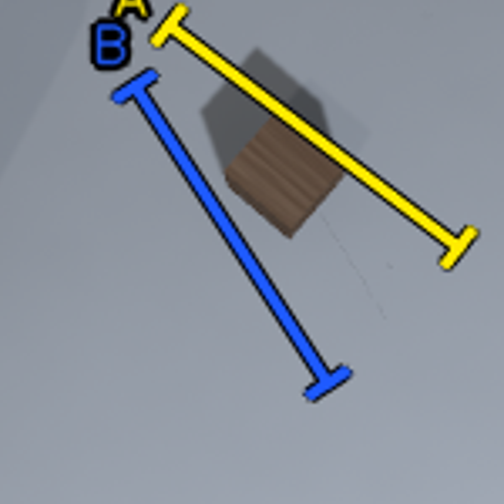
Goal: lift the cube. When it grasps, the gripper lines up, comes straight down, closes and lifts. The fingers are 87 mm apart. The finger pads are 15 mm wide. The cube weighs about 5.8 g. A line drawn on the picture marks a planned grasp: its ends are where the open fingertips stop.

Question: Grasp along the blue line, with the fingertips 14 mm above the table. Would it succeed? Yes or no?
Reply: No
